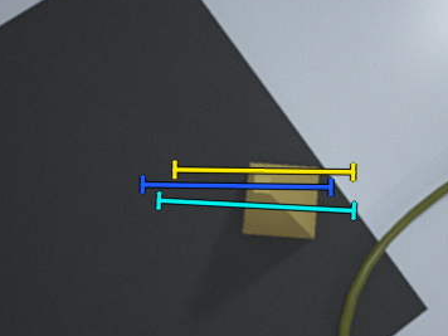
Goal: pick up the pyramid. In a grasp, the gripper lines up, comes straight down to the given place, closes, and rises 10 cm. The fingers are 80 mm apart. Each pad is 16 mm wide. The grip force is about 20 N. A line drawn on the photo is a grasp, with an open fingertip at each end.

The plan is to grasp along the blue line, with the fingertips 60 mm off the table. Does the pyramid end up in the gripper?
Yes
